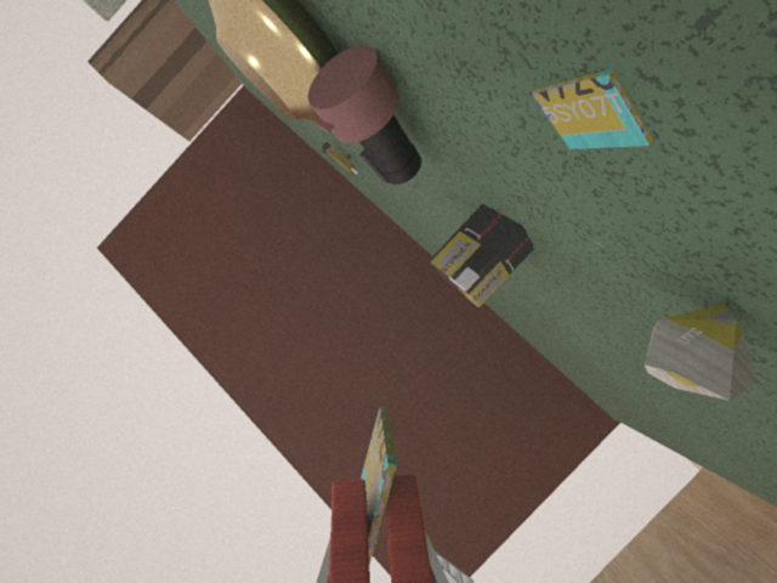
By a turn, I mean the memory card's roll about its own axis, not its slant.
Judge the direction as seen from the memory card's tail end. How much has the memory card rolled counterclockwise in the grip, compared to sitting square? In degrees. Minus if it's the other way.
-18

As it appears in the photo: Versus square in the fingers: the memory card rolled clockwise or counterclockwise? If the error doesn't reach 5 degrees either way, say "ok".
Clockwise
